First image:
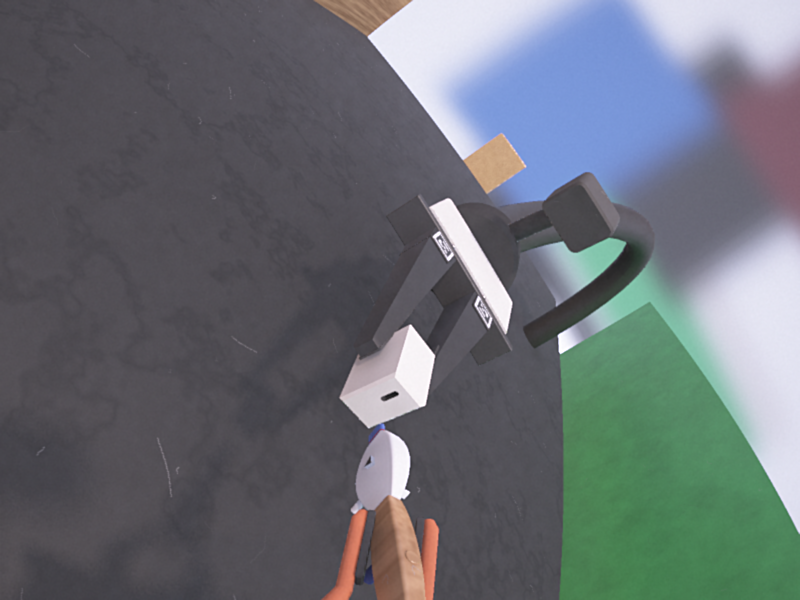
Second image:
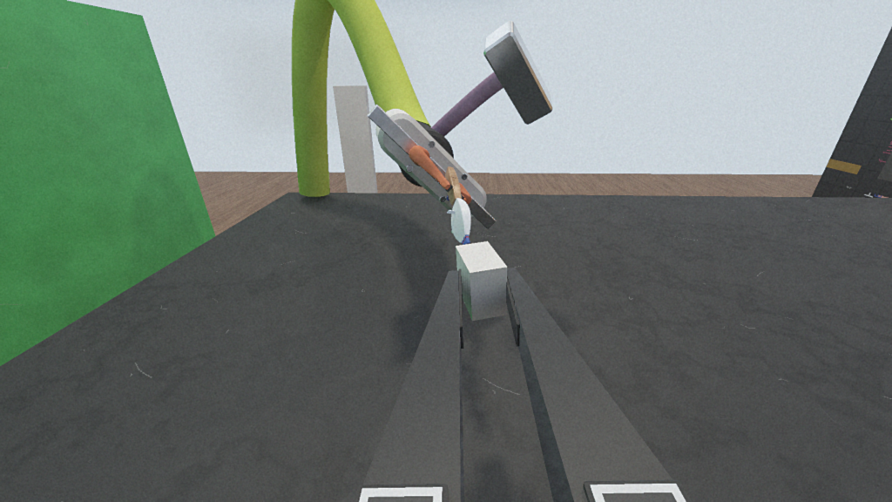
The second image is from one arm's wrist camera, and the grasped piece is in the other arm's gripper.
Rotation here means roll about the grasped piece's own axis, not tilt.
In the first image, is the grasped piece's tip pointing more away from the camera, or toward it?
away
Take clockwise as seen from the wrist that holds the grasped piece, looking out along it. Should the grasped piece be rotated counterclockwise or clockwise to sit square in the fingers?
counterclockwise
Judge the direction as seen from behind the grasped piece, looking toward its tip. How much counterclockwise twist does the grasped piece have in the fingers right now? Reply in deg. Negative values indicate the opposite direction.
-29.2
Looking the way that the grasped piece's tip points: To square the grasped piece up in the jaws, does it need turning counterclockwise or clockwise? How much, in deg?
counterclockwise, 29.2 degrees
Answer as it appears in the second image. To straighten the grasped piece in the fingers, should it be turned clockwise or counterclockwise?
clockwise
